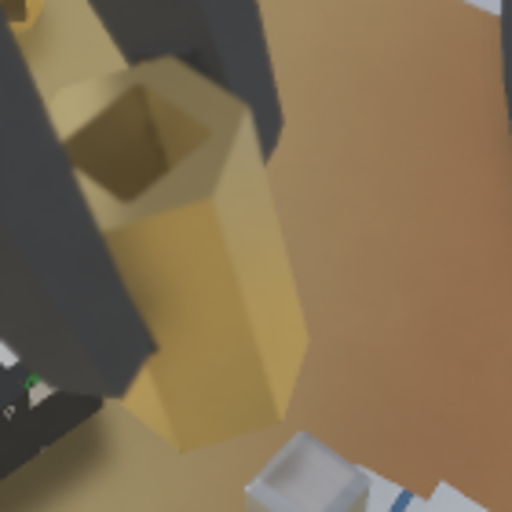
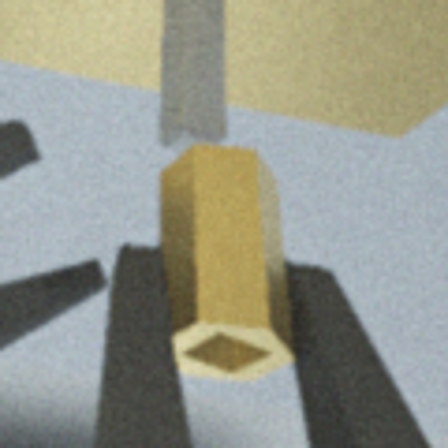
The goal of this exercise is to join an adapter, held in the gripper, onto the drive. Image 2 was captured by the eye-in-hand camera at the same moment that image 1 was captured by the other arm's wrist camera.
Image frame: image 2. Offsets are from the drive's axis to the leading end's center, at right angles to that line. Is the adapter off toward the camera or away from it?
toward

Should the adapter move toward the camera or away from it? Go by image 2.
away

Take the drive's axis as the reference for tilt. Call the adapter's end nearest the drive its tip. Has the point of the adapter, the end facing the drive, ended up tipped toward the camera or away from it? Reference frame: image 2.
Away from it

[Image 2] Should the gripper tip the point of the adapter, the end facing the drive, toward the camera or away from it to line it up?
Toward the camera

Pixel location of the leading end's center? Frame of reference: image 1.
(212, 371)

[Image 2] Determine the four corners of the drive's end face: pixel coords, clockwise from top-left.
(163, 149), (184, 133), (222, 144), (200, 159)

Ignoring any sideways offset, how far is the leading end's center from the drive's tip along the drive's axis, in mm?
10.4 mm

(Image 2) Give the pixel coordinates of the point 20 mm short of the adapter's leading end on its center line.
(222, 278)

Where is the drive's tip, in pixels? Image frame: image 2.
(192, 146)

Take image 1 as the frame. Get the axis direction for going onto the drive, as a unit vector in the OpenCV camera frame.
[-0.01, 0.50, 0.86]

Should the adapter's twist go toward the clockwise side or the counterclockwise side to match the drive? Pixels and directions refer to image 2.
counterclockwise

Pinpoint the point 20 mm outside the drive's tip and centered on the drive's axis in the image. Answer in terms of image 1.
(317, 372)

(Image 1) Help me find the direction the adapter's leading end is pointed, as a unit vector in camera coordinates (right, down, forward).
[0.18, 0.54, 0.82]

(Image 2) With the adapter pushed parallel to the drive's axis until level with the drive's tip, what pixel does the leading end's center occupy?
(217, 120)

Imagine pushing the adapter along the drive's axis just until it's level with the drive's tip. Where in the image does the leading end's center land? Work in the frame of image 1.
(213, 425)

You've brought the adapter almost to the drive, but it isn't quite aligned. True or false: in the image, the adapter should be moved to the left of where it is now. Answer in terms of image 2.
True

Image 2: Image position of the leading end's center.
(217, 174)

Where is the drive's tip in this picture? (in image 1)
(308, 478)
